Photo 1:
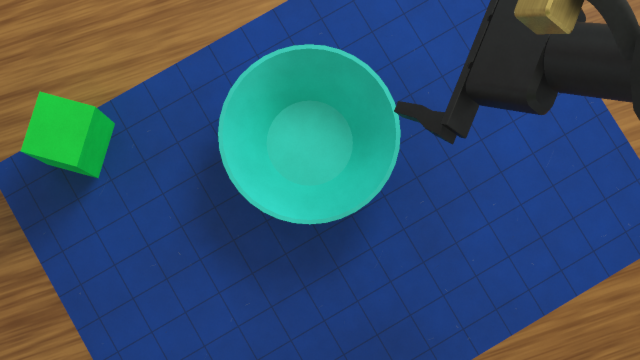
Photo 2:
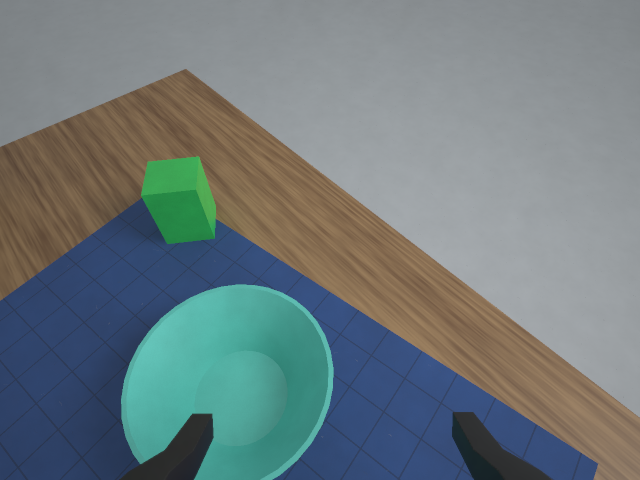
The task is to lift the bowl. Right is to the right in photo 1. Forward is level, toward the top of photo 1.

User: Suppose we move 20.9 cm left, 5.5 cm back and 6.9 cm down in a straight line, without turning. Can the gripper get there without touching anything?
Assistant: Yes
